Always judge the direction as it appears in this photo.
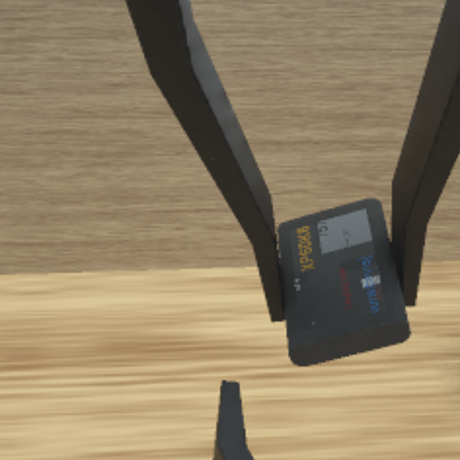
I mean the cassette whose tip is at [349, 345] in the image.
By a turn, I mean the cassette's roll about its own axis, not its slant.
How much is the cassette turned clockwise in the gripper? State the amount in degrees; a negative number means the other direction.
-12
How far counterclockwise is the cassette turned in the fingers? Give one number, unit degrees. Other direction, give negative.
12
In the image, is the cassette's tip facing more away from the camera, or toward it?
Toward
